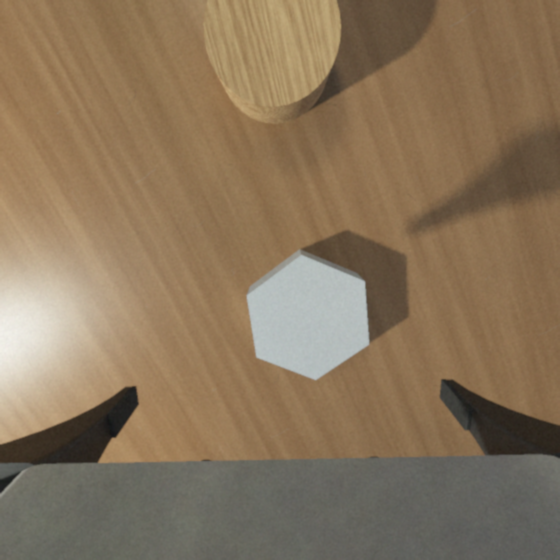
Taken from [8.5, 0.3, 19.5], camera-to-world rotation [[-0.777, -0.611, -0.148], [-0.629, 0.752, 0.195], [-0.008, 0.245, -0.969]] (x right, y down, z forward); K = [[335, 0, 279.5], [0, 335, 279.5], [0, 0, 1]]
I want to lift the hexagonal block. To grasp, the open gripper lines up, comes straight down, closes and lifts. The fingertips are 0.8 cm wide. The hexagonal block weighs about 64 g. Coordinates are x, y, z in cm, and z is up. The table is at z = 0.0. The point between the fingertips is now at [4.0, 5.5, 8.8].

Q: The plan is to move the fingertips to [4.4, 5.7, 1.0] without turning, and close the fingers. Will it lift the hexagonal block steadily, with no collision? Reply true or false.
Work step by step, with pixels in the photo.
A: Open fingertips: [186, 317] and [372, 312]
Their height above the table: 1.0 cm
Way in: clear.
The fingers overlap it by 1.0 cm from their tips.
Width at the pads: 6.4 cm
Once gripped, the pads press on it head-on.
Weight: about 64 g
Center of mass: [307, 314], 0.2 cm horizontally from the middle of where it's gripped
The pads can hold that.
Answer: true
